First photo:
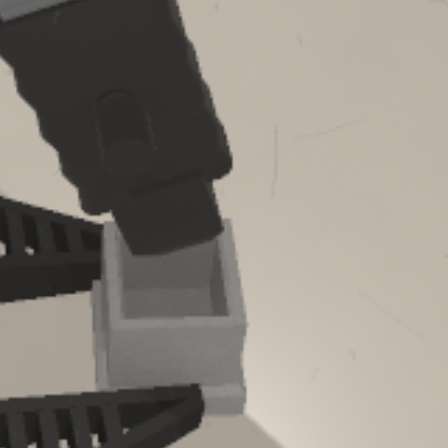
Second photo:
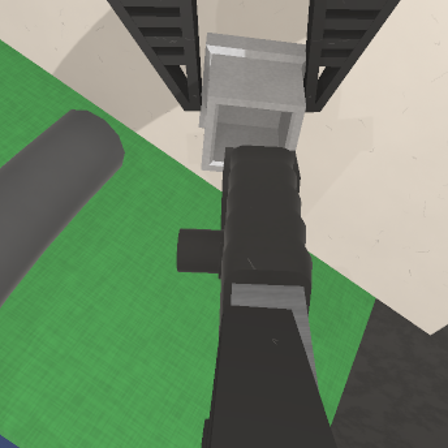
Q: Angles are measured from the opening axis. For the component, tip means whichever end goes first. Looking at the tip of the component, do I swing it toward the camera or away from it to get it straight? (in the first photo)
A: Toward

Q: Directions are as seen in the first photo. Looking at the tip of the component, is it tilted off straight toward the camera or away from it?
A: Away

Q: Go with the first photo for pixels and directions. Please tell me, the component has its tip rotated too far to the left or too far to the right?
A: Too far to the right.

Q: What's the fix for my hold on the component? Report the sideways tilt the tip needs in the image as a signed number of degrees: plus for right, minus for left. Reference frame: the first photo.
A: -18°

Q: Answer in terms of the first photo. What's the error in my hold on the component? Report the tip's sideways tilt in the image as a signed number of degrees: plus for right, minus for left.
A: 18°

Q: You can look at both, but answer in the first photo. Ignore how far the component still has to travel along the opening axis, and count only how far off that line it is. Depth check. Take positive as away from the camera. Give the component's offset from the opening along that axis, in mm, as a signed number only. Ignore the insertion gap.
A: +1.6

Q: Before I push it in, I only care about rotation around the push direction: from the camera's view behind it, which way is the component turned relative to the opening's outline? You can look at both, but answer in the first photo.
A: Counterclockwise

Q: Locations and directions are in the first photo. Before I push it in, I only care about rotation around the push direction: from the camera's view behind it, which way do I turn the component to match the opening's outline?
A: Clockwise

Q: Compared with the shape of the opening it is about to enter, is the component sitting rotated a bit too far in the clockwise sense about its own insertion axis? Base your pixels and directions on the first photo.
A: No
